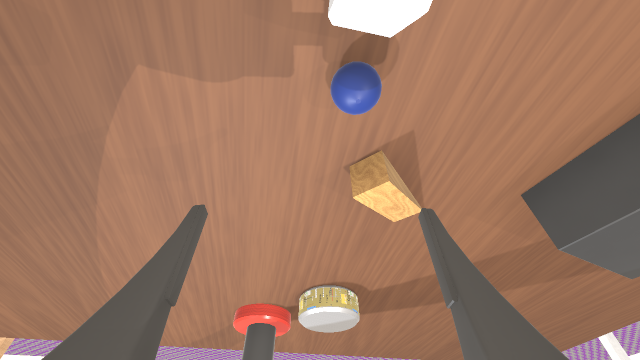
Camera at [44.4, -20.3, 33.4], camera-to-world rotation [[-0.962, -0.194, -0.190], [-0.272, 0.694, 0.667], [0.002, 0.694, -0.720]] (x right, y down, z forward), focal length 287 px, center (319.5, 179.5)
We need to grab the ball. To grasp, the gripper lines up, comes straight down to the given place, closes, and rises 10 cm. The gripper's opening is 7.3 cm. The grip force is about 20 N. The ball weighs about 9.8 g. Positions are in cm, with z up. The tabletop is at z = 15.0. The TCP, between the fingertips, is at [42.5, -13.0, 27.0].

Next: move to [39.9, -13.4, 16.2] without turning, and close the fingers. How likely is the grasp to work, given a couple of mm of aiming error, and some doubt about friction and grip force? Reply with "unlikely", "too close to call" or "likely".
likely

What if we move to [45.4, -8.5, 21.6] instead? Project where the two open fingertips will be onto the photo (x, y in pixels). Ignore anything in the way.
[179, 175] and [309, 178]

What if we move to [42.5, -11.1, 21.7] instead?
[235, 152] and [376, 154]

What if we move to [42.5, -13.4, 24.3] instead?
[226, 148] and [408, 152]

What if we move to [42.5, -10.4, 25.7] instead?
[214, 222] and [382, 224]
